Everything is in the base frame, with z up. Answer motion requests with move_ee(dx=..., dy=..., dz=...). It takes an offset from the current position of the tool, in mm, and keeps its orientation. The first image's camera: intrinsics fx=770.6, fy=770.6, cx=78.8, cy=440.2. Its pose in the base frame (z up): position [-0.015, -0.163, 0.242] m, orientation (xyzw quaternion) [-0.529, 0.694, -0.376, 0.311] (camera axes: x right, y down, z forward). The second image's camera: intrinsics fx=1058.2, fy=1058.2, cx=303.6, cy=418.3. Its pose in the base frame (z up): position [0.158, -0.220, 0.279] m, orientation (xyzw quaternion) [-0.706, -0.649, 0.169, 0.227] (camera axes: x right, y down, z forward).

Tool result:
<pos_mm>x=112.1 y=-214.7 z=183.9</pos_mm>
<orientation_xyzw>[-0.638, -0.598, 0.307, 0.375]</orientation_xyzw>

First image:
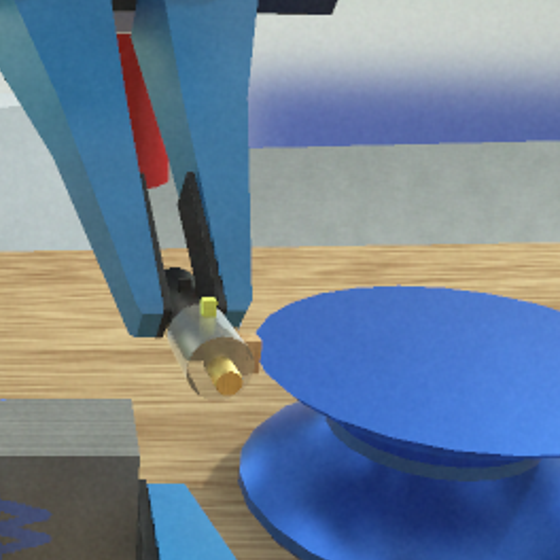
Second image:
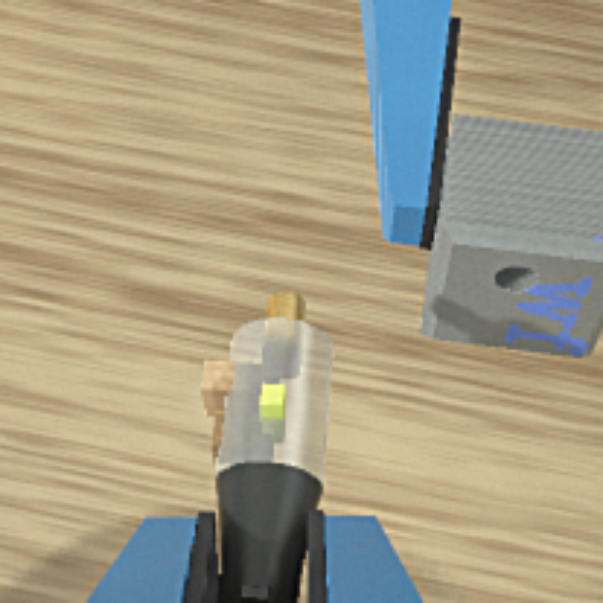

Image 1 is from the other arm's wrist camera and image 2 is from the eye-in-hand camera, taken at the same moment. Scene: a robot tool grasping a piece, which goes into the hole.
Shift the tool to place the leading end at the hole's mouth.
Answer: move_ee(dx=-3.9, dy=27.8, dz=-2.4)
